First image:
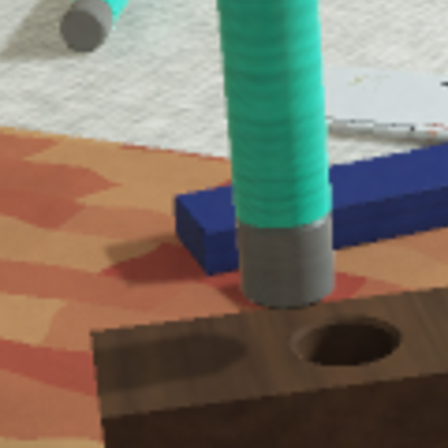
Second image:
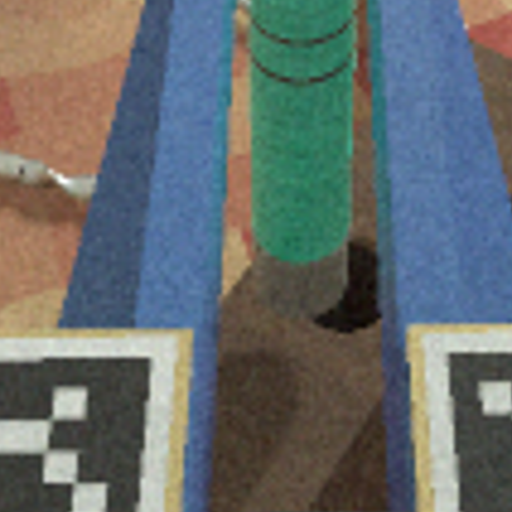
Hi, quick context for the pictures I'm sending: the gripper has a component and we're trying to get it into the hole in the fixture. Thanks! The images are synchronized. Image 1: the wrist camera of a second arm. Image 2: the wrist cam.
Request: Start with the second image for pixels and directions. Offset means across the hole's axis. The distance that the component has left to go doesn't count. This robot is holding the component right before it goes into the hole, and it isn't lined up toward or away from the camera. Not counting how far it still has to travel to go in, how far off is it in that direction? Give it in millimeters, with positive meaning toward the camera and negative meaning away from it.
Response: +4.6 mm
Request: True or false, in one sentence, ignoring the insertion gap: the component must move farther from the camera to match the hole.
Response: True, it must move farther from the camera.
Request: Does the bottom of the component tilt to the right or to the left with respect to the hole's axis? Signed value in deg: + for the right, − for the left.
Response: 0
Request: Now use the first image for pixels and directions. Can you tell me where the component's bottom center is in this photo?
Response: [288, 292]
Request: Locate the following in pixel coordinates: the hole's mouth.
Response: [345, 340]
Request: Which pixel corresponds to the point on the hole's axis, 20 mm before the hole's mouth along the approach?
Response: [338, 211]
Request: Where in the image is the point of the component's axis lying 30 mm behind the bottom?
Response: [274, 91]
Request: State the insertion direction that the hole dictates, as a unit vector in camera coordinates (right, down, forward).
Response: [0.06, 0.87, 0.49]
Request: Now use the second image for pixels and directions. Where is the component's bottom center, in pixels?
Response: [300, 279]
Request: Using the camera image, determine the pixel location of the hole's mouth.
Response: [345, 282]
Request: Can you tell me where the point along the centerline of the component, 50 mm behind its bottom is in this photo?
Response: [301, 24]
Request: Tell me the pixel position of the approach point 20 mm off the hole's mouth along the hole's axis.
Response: [347, 191]
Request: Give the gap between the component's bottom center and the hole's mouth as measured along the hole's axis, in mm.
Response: 7.2 mm
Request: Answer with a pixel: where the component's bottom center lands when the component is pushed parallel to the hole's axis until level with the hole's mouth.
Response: [300, 311]
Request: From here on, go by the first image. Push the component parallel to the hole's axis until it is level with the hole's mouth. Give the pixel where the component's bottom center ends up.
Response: [291, 337]
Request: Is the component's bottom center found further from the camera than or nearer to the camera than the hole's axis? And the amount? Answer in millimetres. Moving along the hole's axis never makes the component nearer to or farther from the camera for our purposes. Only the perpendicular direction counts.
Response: Further, 1.8 mm
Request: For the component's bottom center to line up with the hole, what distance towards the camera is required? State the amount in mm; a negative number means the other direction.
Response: 1.8
